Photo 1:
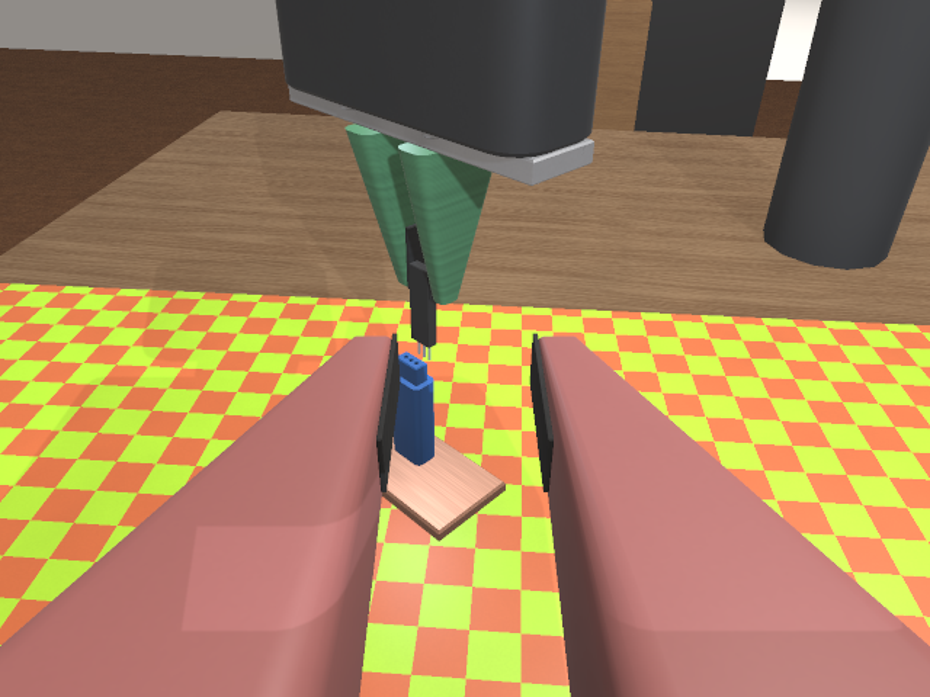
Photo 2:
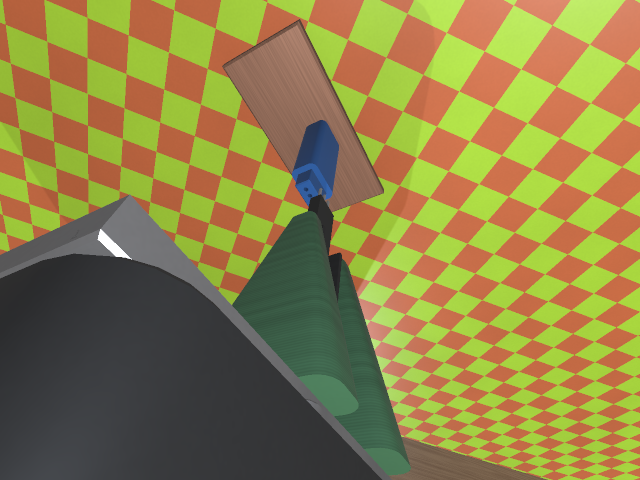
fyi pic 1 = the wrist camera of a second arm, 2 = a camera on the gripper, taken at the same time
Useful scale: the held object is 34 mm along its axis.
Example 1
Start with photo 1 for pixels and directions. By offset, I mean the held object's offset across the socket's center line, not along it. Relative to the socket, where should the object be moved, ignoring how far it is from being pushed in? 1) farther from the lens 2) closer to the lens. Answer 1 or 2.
2
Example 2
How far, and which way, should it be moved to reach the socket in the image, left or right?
4.4 mm left
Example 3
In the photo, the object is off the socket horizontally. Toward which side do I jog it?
The left side
